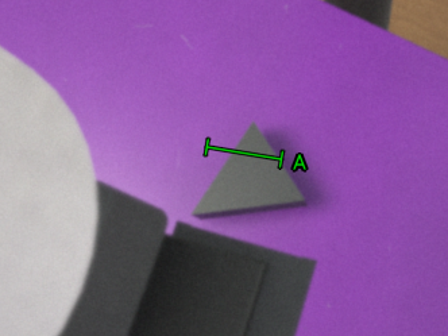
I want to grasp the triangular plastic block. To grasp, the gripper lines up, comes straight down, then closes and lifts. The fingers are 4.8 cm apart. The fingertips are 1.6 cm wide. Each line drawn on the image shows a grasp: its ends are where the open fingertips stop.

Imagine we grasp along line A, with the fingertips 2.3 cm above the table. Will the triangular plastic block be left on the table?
Yes.
